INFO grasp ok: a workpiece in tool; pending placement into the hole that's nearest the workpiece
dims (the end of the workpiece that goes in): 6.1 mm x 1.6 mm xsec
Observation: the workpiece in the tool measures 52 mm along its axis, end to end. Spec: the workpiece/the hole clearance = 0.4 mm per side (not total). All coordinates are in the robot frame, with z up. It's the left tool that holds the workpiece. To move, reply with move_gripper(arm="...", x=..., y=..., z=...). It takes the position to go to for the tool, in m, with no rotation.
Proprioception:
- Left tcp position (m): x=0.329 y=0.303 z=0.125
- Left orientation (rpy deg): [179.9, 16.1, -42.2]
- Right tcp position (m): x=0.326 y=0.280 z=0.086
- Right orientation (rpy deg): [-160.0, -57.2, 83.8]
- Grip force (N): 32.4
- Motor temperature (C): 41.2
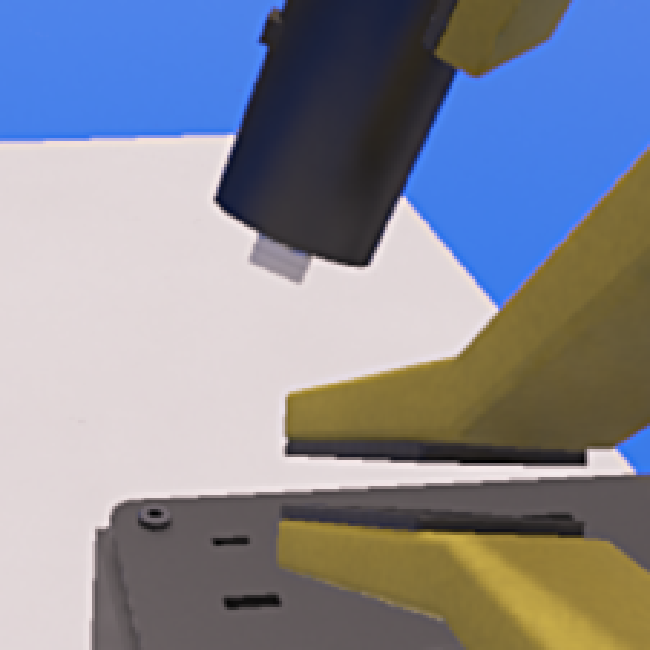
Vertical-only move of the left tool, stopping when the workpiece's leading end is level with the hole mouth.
move_gripper(arm="left", x=0.329, y=0.303, z=0.081)
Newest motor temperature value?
41.2 C
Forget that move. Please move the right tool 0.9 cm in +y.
move_gripper(arm="right", x=0.326, y=0.289, z=0.086)
